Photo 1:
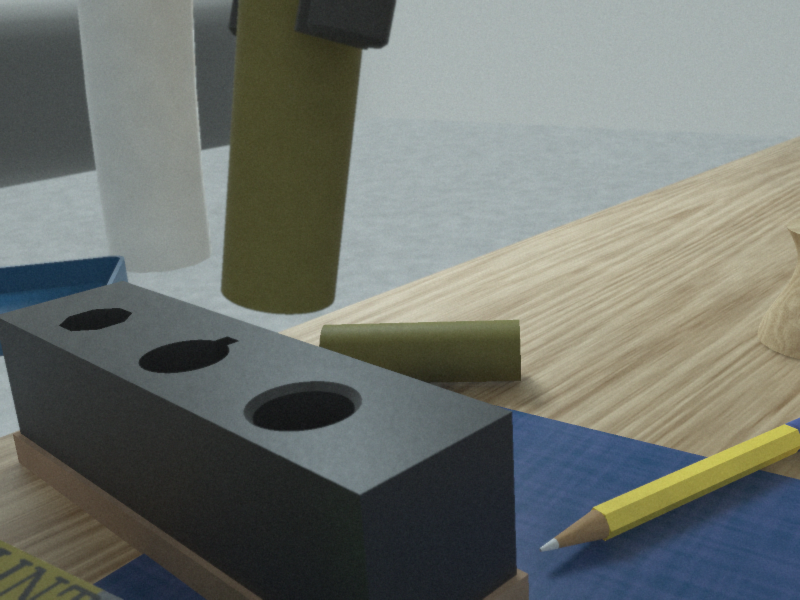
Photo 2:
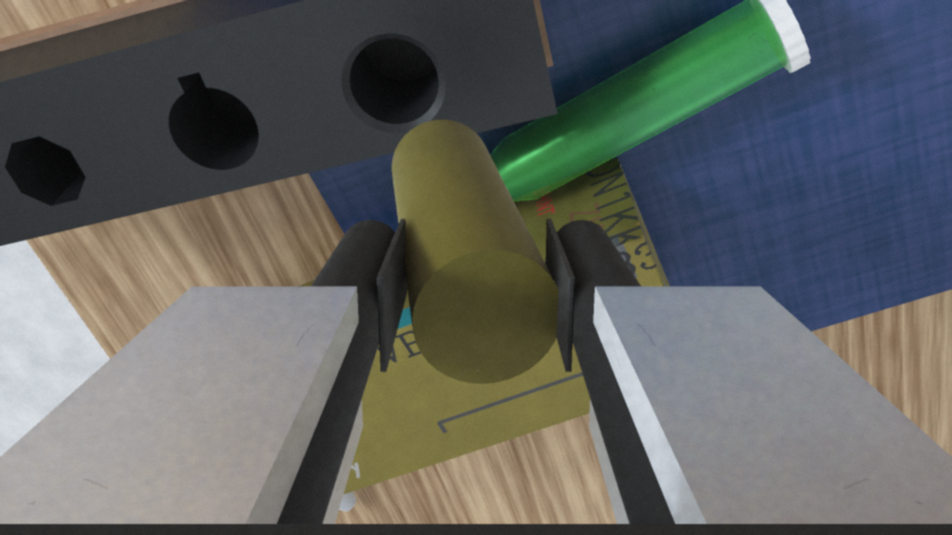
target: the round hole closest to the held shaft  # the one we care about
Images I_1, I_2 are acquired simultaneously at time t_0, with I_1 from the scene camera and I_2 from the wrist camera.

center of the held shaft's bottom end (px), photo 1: (278, 292)
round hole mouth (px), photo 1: (303, 404)
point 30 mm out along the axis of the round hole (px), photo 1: (290, 289)
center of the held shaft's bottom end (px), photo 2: (441, 167)
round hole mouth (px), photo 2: (393, 85)
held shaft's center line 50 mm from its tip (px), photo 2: (465, 246)
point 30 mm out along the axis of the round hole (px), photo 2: (383, 128)
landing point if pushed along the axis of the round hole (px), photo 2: (445, 114)
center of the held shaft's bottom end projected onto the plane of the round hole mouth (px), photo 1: (294, 435)
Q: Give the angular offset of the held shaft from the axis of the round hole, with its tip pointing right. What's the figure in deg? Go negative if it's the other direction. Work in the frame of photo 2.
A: -6
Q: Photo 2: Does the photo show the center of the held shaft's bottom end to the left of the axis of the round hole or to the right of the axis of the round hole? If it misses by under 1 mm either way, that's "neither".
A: right
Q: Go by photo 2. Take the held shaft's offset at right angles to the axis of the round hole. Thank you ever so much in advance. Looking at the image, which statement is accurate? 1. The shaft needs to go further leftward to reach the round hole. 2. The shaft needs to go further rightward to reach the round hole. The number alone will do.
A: 1
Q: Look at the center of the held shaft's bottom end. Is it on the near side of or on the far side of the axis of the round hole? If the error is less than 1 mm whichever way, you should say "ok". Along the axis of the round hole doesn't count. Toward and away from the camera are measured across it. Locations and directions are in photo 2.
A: far side
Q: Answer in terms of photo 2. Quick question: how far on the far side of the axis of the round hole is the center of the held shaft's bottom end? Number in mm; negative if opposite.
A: +6
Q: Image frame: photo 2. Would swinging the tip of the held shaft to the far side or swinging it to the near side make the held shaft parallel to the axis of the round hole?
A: near side
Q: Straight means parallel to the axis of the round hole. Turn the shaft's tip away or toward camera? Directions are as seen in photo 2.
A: toward
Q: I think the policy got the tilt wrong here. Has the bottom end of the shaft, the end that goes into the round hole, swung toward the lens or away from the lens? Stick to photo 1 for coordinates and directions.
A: away
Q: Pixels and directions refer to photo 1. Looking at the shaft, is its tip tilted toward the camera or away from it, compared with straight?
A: away
